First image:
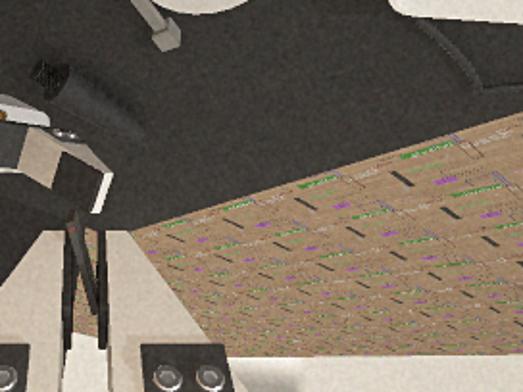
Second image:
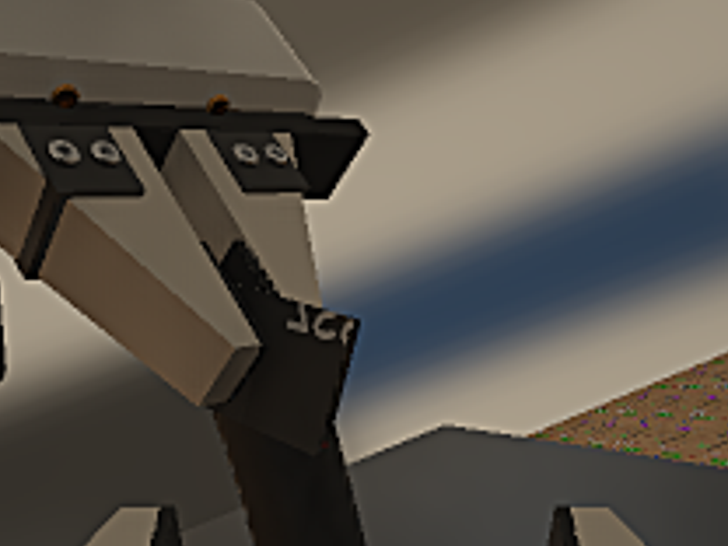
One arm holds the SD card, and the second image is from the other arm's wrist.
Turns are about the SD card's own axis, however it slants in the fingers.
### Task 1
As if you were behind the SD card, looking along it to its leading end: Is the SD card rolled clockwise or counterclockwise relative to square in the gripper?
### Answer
Counterclockwise
